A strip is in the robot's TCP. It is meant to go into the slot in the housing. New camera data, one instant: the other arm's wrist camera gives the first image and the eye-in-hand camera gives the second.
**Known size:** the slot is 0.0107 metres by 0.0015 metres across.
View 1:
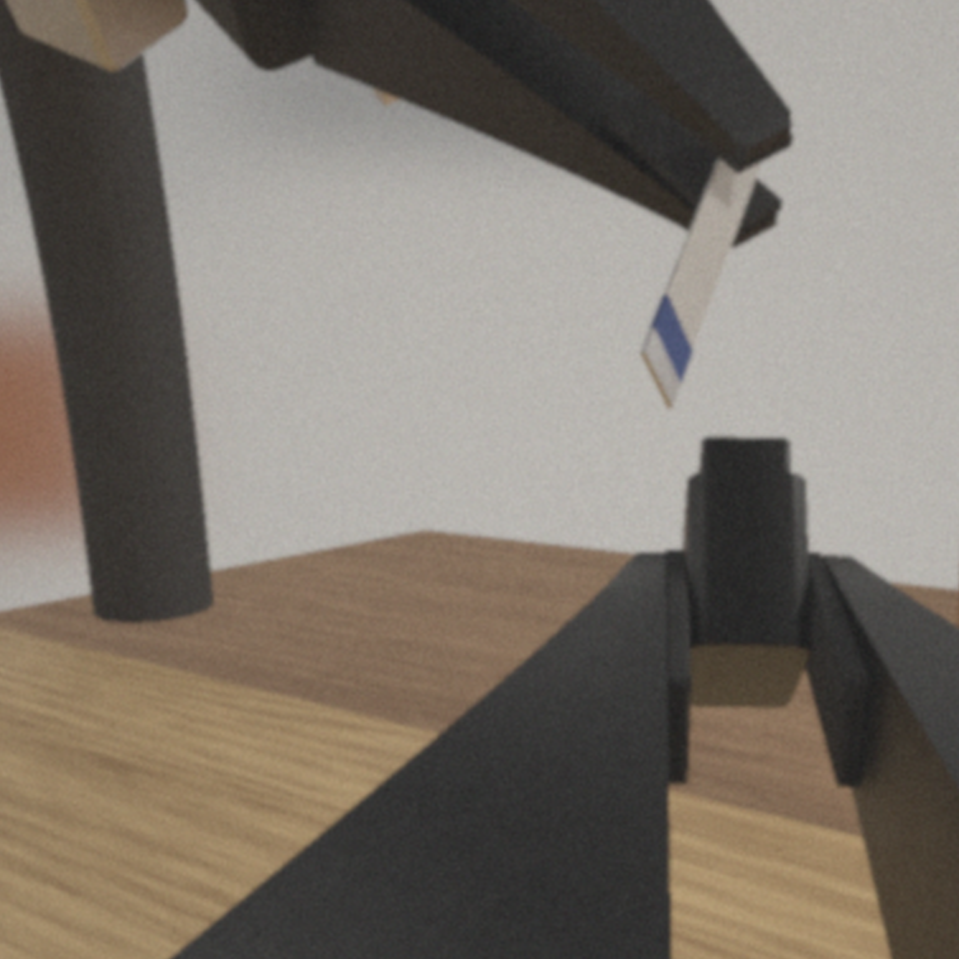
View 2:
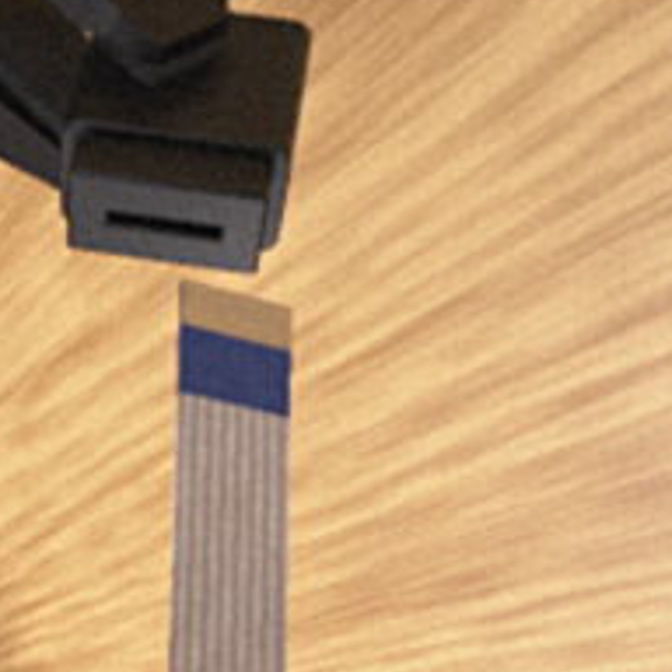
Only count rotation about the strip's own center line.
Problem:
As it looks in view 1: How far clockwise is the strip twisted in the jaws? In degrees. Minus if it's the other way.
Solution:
-23
